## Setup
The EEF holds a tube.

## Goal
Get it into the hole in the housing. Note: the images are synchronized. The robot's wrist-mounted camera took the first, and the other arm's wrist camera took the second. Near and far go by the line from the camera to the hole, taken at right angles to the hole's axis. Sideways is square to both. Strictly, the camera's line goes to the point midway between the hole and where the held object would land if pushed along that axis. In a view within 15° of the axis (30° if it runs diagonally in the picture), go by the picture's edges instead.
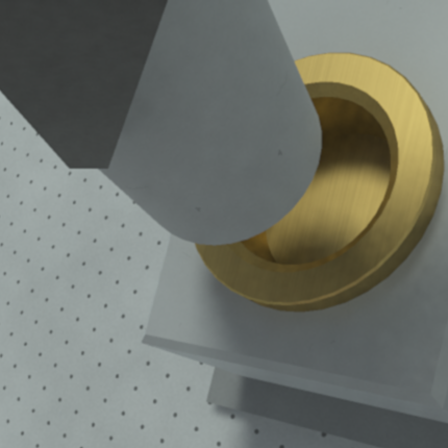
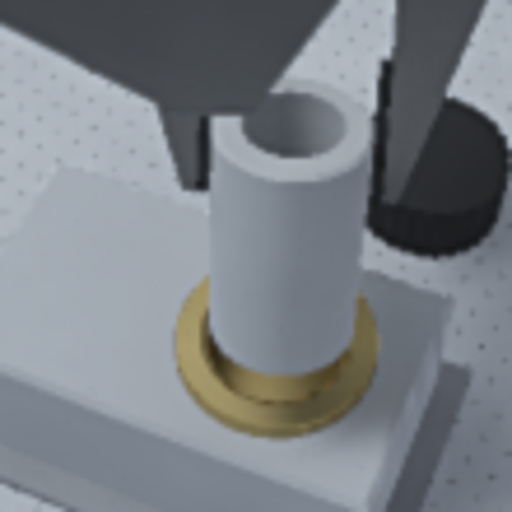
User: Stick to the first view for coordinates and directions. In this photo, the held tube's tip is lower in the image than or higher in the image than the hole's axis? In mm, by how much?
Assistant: 5.1 mm lower

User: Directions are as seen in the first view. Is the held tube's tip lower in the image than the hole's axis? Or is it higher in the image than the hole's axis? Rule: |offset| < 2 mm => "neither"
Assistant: Lower

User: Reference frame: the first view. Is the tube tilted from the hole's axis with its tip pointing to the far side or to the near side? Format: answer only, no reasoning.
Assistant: Far side

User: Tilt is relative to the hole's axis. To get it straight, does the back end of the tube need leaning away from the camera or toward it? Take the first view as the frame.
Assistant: Away from the camera

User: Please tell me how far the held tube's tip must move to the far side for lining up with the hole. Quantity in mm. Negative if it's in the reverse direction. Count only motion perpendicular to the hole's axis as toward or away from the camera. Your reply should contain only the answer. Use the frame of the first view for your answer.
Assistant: -2.9

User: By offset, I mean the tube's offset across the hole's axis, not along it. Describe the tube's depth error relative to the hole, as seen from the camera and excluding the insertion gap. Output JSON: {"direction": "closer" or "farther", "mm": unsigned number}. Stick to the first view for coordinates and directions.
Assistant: {"direction": "farther", "mm": 2.9}

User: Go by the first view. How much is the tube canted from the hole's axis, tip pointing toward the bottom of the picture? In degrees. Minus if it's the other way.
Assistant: 9

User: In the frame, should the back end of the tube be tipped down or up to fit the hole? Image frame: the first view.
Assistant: down

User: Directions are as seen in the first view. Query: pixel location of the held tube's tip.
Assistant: (225, 154)

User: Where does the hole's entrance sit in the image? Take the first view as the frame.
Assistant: (298, 175)

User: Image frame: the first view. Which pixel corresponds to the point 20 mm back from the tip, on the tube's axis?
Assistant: (181, 93)

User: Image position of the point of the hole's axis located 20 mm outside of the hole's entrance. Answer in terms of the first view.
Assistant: (246, 130)

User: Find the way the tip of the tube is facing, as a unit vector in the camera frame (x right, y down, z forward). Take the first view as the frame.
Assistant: [0.40, 0.25, 0.88]

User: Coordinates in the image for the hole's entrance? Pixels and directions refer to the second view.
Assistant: (276, 337)

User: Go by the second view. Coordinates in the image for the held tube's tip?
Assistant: (282, 320)

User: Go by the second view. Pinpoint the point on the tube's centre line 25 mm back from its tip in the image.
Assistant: (286, 240)

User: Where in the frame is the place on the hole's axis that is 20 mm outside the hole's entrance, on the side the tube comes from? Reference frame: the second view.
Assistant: (279, 291)

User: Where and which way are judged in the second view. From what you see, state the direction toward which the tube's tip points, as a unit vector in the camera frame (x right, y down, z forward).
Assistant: [-0.07, 0.71, 0.71]

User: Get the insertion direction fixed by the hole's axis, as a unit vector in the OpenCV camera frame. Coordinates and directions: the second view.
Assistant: [-0.07, 0.55, 0.83]

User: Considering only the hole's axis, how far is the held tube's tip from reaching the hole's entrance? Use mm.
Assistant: 16.8 mm

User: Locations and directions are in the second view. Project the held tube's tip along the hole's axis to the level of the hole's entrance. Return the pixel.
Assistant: (279, 358)

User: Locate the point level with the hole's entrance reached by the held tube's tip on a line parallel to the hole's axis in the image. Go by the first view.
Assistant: (270, 189)
